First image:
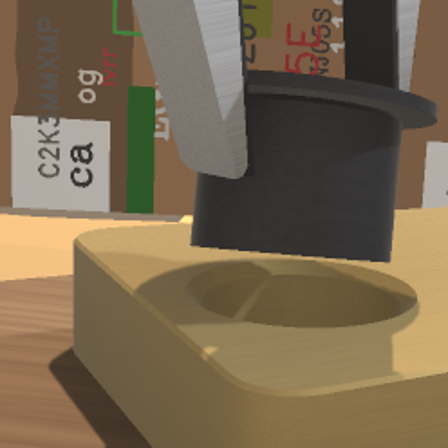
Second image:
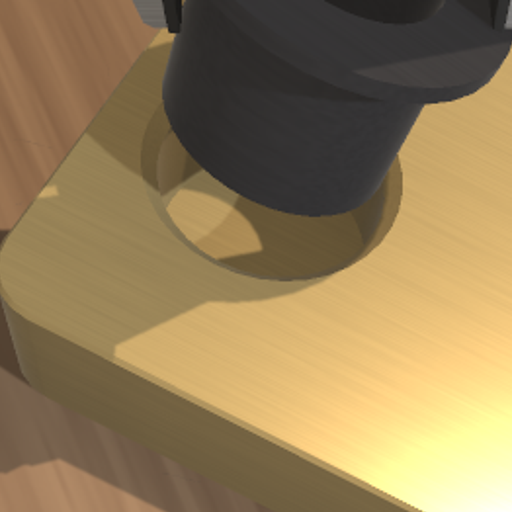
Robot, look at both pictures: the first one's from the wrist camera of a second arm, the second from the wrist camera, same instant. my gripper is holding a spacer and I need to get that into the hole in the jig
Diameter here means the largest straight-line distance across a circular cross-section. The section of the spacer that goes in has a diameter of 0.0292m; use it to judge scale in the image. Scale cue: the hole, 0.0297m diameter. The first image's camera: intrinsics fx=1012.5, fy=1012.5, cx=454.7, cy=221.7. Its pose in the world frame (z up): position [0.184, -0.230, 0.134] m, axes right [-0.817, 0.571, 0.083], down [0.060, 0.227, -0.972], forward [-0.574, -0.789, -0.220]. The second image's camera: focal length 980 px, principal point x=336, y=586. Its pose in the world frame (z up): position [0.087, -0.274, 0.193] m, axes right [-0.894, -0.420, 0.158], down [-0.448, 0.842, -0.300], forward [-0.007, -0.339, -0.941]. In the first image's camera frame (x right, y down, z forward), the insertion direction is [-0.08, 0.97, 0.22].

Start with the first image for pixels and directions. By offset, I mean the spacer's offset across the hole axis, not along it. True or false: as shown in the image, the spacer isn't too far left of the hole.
False
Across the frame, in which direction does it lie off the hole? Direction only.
left
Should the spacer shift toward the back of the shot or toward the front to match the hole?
Toward the front
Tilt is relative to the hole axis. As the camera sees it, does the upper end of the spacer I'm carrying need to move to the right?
No
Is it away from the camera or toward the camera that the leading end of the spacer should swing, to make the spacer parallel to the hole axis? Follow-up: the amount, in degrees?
15 deg away
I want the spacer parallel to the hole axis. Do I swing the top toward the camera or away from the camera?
Toward
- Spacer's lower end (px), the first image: x=291, y=254
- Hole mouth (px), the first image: x=303, y=290
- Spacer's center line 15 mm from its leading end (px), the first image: x=301, y=153
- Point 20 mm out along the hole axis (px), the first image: x=310, y=156
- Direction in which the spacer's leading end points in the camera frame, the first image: [-0.08, 1.00, -0.04]
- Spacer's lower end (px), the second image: x=278, y=123
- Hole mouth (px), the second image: x=274, y=167
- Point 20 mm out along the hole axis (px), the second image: x=292, y=39
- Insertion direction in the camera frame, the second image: [-0.16, 0.30, 0.94]
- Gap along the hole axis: 5.0 mm
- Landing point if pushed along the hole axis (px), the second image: x=274, y=151
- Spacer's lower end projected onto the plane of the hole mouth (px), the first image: x=290, y=286
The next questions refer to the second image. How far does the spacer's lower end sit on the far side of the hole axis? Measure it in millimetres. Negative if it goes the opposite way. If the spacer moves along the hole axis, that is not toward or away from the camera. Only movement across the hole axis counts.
+2.5
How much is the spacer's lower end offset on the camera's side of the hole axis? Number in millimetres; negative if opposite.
-2.5
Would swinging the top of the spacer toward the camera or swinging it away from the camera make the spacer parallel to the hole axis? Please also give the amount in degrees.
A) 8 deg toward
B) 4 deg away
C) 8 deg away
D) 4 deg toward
A
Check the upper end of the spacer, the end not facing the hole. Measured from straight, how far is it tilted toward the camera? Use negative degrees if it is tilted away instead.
-8°
